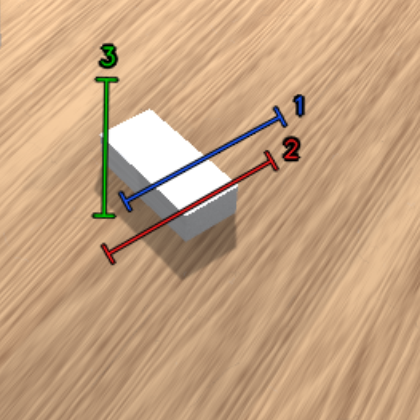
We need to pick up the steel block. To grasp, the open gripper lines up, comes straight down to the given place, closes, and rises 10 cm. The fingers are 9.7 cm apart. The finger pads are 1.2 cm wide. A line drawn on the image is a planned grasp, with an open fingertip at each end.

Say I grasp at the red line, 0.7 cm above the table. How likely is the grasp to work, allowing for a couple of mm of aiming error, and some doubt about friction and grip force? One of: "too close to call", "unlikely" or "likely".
likely
